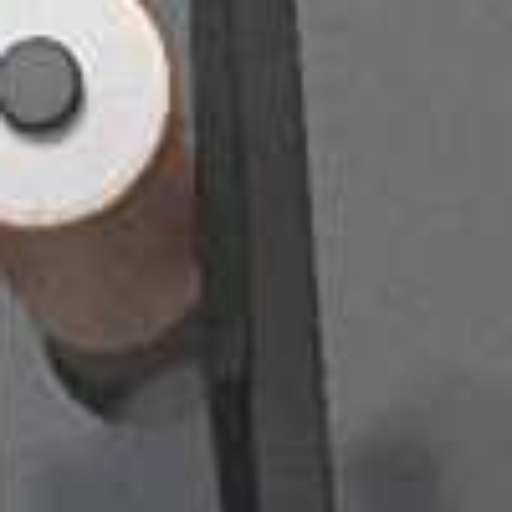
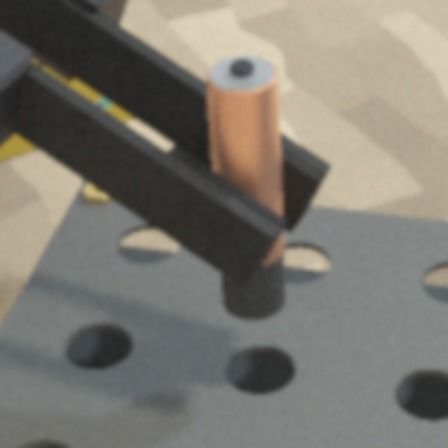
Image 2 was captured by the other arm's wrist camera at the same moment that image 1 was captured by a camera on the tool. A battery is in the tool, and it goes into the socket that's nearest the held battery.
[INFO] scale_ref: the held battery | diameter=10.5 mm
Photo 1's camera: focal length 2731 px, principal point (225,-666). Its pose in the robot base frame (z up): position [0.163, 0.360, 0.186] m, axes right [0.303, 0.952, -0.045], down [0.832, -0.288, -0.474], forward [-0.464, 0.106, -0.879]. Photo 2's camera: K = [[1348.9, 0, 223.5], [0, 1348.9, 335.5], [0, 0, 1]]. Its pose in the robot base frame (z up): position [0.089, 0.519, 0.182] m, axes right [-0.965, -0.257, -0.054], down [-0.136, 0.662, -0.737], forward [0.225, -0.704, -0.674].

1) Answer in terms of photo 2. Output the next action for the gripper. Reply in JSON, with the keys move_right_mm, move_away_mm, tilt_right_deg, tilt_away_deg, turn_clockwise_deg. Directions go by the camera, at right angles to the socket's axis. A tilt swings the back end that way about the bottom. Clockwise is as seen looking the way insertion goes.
{"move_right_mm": 0.5, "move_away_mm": -0.3, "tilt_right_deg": 0, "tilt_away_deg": 0, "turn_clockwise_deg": 0}
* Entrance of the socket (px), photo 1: (145,313)
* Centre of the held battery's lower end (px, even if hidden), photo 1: (125,278)
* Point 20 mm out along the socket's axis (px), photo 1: (118,253)
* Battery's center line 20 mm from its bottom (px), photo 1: (92,206)
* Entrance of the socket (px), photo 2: (260,369)
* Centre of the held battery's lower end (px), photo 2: (254,301)
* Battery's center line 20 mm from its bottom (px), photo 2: (249,205)
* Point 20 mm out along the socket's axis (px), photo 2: (256,281)
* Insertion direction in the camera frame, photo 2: [0.05, 0.74, 0.67]
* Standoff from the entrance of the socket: 15.5 mm
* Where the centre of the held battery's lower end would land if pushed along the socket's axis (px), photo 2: (257,368)
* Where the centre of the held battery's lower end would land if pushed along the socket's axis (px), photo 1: (146,323)
